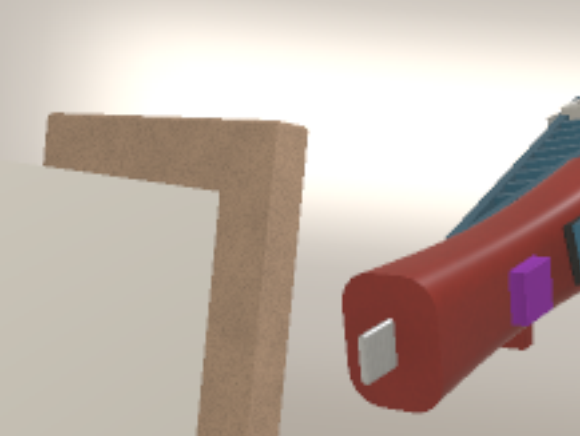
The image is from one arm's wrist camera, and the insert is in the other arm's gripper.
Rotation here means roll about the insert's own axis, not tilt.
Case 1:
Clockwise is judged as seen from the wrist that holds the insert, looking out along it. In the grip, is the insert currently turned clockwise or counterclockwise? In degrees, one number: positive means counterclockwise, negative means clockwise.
10

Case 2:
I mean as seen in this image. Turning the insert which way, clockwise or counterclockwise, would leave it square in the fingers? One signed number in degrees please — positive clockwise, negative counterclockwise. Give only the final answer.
-10

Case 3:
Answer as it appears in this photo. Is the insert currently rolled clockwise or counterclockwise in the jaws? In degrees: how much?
clockwise, 10 degrees
